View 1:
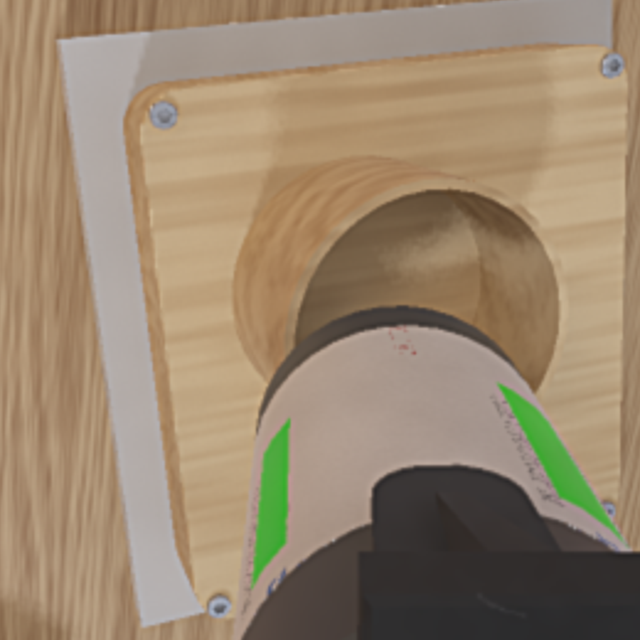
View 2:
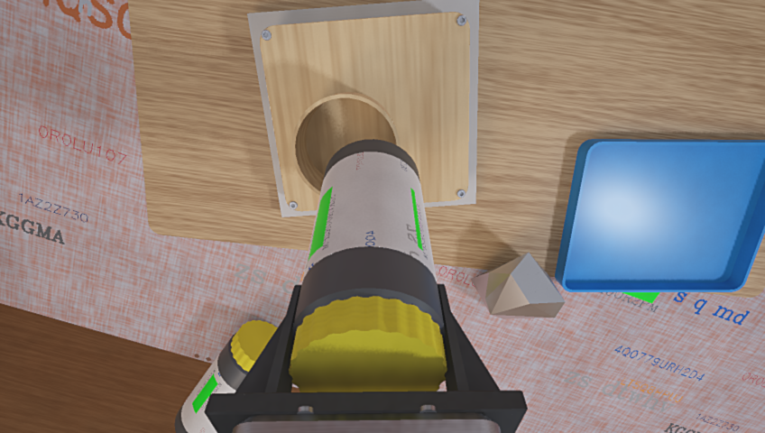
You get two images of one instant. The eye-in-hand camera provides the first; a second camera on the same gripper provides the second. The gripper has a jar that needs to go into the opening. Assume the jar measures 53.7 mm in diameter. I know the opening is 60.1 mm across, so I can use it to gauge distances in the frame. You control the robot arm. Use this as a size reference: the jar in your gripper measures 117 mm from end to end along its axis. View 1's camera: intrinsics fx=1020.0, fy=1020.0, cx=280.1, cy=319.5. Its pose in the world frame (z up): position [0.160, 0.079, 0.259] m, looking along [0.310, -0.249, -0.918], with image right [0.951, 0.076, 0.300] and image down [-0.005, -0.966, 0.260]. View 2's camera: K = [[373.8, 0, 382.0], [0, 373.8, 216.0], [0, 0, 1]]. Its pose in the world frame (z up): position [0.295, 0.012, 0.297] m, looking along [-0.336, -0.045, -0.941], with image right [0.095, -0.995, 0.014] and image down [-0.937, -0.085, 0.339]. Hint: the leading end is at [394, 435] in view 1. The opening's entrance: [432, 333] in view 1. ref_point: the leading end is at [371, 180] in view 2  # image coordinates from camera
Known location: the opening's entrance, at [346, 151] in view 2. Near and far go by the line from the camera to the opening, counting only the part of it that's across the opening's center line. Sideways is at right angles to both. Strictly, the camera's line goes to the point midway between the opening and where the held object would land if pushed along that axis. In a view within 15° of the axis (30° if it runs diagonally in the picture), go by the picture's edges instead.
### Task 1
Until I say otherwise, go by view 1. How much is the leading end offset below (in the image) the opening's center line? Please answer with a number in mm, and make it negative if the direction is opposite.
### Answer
20.9
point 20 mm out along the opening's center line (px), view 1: [478, 362]
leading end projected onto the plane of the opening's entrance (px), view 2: [372, 174]
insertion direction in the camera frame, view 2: [-0.01, -0.34, 0.94]
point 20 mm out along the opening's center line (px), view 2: [343, 157]
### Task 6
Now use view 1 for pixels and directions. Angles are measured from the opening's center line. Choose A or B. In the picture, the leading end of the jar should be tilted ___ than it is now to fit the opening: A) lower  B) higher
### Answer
A
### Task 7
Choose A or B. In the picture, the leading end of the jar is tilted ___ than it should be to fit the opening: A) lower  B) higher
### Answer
B
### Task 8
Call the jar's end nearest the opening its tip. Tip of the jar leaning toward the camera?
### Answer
No
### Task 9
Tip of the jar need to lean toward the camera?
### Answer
Yes
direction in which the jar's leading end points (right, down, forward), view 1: [0.02, -0.28, 0.96]
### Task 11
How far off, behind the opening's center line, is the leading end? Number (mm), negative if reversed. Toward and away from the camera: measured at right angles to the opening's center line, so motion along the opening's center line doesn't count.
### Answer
-1.1
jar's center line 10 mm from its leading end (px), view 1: [398, 456]
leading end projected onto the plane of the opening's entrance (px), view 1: [367, 411]
